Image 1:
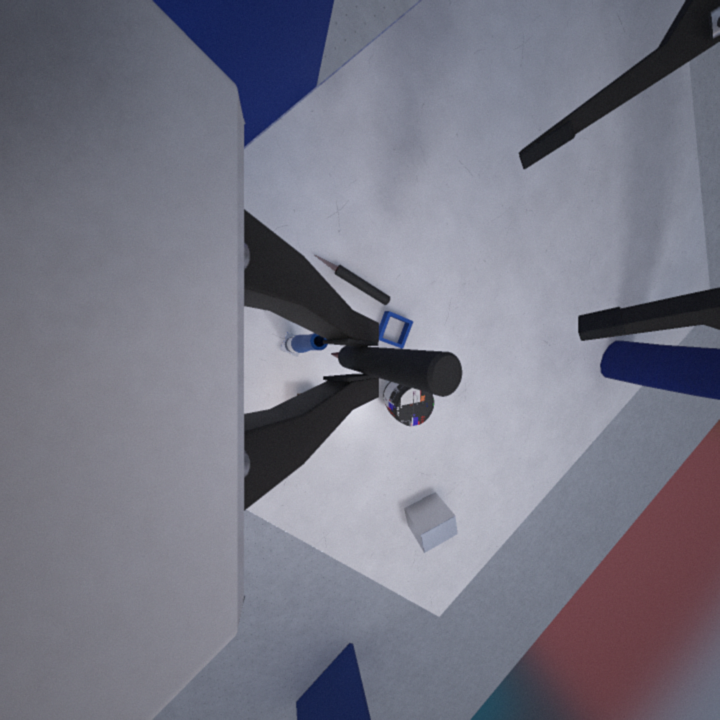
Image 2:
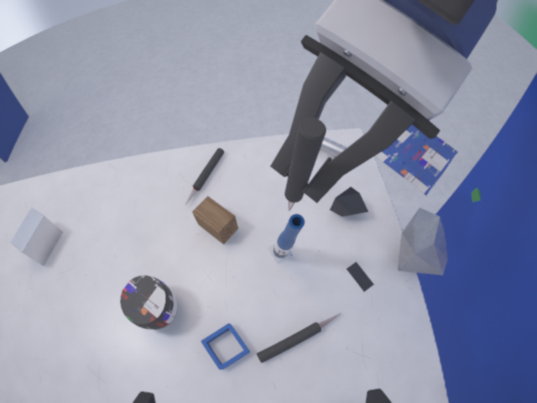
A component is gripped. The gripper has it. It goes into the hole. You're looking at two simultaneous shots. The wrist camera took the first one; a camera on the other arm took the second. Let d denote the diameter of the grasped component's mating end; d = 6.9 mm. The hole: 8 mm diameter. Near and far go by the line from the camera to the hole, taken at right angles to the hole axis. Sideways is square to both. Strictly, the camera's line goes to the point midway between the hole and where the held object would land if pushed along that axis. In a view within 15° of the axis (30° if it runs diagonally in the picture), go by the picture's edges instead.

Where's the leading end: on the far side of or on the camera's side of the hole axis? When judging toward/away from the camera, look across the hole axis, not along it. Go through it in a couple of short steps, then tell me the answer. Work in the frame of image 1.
Image 1: leading end at [331, 353], hole at [319, 341]
Image 2: leading end at [289, 210], hole at [296, 221]
Let g be the gap along the axis, d the offset away from image 1's camera, and s the offset downward in image 1
s ≈ 8.6 mm
In image 1 it looks 6.5 mm out along the axis: 0.26 g + 0.96 d - 0.09 s = 6.5
In image 2 it looks 4.5 mm out along the axis: 0.34 g - 0.94 d + 0.1 s = 4.5
Solving: g = 18.1 mm, d = 2.7 mm
Answer: Far side
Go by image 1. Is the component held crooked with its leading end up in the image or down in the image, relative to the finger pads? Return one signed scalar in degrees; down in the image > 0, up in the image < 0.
-4
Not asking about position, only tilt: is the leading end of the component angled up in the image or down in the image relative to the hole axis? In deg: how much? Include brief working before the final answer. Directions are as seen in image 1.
Leading end at [331, 353]
50 mm back along its center line: [366, 360]
If it were straight, that would be at [366, 355]
The difference has a component of 4.8 px down in the image
At about 2.25 px/mm, that's 4.8 / 2.25 = 2.1 mm
Its tail end leans asin(2.1 / 50) = 2° that way, so its leading end points up in the image
Answer: 2 degrees up
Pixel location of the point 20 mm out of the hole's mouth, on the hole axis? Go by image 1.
[327, 340]
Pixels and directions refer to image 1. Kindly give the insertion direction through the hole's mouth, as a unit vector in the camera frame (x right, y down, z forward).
[-0.41, -0.03, 0.91]
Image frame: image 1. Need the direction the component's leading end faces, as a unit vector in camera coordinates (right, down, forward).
[-0.41, -0.08, 0.91]
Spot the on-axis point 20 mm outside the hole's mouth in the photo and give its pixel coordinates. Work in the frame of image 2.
[301, 213]
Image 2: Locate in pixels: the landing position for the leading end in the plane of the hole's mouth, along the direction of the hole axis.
[286, 217]
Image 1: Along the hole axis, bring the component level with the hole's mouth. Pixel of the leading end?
[323, 353]
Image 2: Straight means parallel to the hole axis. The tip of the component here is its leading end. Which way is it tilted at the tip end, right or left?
right
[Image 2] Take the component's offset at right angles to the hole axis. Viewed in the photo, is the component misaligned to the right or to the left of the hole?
Left
